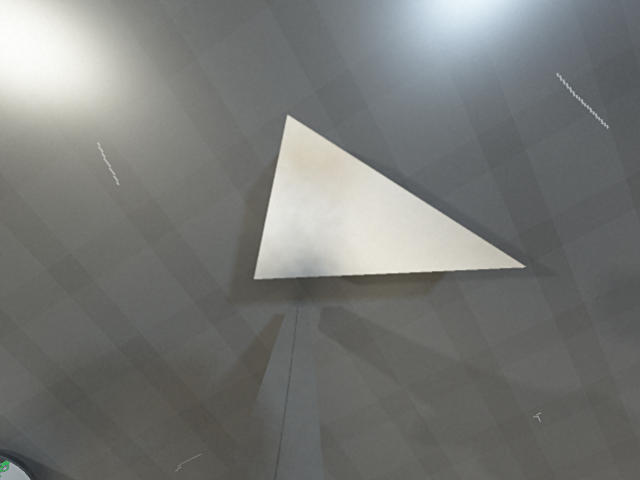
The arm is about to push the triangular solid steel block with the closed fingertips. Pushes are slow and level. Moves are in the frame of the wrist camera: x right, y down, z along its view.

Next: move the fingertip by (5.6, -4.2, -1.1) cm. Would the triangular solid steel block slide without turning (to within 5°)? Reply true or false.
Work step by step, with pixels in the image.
The push goes from (298, 317) to (425, 227).
In the image, it goes mostly right.
The center of mass is at (352, 215).
The push's line passes below the center of mass.
Pushing right, below the center of mass, turns it counterclockwise.
Answer: false

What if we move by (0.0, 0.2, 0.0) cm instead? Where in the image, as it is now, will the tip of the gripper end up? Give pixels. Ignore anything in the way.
(298, 321)

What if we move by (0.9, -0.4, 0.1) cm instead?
(316, 309)
